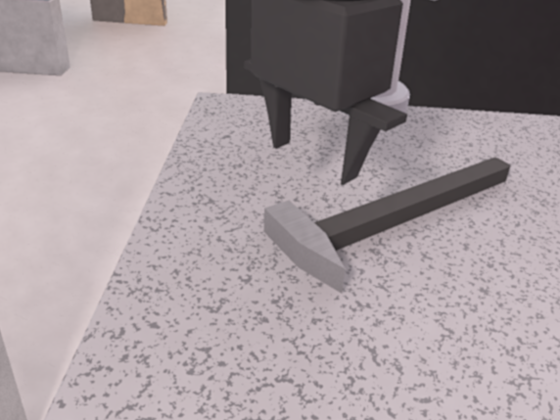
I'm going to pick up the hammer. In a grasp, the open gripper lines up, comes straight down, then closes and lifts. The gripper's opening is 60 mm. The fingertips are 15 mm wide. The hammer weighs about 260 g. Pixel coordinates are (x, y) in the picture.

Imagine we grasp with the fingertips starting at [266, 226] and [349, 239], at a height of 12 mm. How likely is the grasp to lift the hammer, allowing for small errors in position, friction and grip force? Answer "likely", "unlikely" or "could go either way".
could go either way
